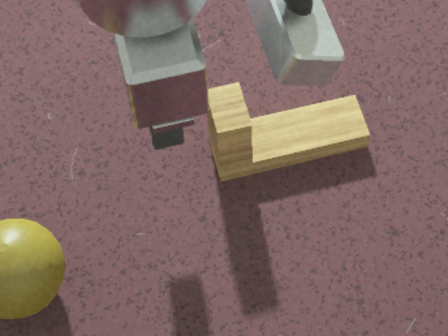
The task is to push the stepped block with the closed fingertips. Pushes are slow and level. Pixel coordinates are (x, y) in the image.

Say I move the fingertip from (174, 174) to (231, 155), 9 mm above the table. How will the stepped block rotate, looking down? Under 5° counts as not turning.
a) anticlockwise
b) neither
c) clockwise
b
